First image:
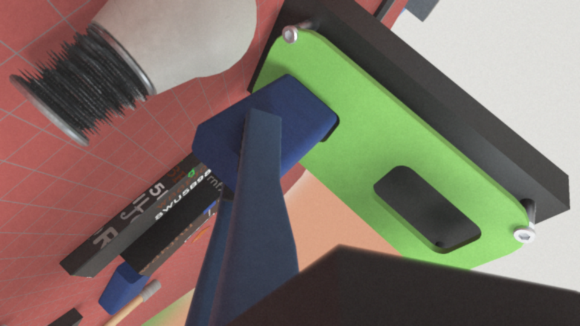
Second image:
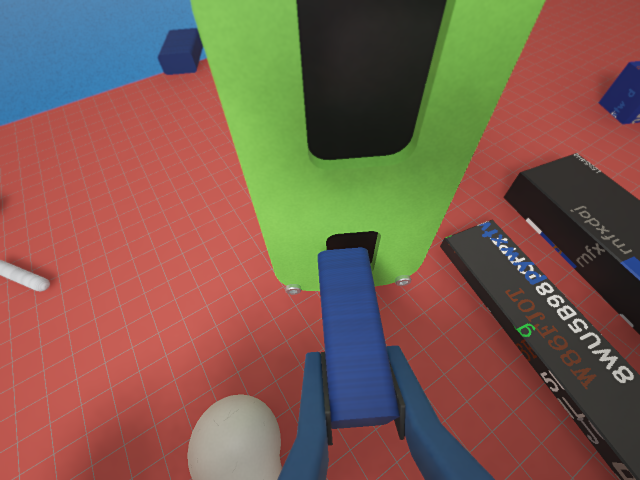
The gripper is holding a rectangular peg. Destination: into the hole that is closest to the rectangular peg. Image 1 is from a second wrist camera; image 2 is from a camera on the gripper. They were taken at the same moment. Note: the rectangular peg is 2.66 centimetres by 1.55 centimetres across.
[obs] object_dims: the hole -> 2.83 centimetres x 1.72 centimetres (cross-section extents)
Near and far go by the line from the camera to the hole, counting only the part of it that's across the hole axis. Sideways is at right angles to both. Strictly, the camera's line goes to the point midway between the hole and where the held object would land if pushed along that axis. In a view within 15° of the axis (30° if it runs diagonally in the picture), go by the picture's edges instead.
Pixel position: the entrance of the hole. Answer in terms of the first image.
[306, 110]

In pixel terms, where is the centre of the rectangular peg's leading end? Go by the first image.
[303, 107]

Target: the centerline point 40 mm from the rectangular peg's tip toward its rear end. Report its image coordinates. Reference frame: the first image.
[234, 159]

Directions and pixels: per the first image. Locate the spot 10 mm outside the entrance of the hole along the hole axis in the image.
[292, 120]

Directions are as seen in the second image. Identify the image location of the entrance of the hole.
[351, 256]

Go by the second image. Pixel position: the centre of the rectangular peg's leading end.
[341, 270]

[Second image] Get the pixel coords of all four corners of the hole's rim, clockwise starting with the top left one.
[325, 234], [382, 230], [372, 274], [327, 277]

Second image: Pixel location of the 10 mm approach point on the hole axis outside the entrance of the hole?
[356, 283]

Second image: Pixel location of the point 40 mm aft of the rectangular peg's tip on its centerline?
[359, 406]

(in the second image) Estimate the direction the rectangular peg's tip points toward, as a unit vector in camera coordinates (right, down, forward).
[-0.07, -0.82, 0.58]

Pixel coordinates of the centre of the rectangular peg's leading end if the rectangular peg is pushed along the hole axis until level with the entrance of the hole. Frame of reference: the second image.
[340, 258]

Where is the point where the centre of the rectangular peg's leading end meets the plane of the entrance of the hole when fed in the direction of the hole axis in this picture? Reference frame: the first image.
[309, 102]

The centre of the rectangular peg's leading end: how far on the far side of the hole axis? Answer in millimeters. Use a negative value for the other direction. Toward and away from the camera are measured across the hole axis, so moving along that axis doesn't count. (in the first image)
-4

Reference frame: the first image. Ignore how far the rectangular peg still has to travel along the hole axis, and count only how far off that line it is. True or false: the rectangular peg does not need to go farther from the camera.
False

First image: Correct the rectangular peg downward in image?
Yes

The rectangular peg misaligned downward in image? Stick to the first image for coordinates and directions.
No
